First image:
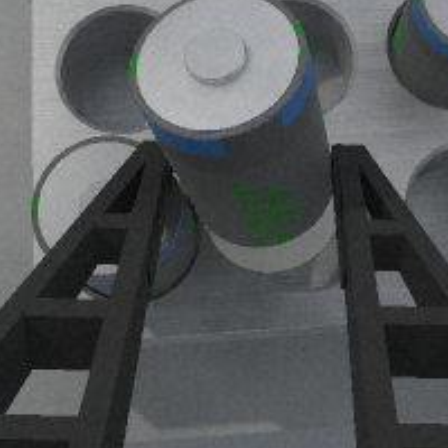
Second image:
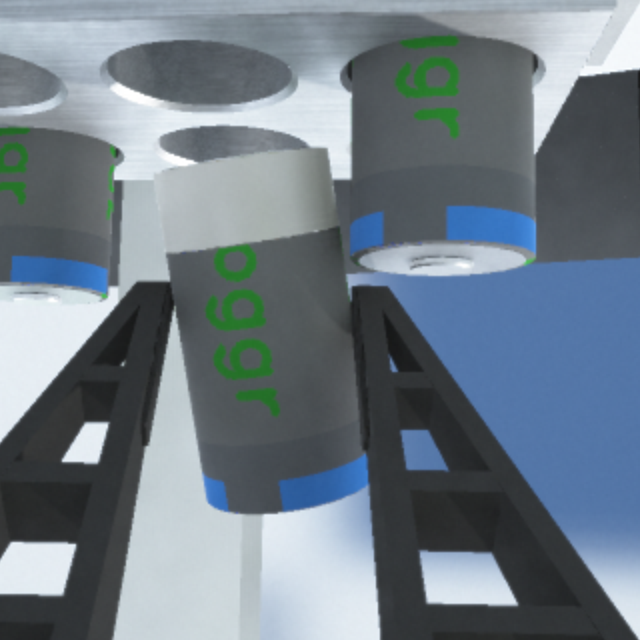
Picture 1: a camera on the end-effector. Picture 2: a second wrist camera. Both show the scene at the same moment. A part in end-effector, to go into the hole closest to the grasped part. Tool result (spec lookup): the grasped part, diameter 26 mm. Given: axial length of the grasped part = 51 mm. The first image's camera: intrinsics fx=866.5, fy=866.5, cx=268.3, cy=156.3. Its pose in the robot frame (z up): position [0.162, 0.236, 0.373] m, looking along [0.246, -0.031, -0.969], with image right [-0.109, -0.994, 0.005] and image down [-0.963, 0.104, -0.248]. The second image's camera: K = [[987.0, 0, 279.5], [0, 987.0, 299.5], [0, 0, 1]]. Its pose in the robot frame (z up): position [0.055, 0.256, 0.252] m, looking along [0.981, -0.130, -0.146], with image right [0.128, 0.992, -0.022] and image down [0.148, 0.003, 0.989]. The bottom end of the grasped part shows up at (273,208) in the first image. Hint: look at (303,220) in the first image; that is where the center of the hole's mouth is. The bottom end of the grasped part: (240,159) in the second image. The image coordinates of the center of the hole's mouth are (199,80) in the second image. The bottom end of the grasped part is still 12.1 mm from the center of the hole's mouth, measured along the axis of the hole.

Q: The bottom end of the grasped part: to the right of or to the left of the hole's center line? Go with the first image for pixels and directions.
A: left
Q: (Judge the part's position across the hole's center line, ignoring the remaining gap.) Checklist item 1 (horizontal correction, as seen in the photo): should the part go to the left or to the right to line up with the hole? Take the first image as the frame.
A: Right
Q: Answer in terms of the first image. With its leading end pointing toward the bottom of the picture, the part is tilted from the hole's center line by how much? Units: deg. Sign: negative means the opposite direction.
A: 14
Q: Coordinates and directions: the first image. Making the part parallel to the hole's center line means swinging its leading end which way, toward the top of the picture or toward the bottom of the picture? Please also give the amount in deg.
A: 14 degrees up
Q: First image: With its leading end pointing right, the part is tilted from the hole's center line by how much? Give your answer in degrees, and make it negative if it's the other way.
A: 10
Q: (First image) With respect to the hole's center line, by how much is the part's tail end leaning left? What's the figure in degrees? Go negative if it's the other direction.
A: 10
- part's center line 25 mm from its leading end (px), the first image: (249,145)
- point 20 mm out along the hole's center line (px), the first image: (308,200)
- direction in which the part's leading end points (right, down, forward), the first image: [0.16, 0.48, 0.86]
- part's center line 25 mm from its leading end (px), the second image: (266,325)
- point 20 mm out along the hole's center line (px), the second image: (195,211)
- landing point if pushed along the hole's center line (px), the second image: (242,81)
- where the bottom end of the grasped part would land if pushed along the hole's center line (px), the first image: (272,219)
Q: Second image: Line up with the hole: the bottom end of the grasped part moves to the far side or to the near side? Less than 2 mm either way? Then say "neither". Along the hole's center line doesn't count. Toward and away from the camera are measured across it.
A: neither
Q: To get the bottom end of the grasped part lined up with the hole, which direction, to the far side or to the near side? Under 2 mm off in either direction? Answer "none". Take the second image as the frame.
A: none
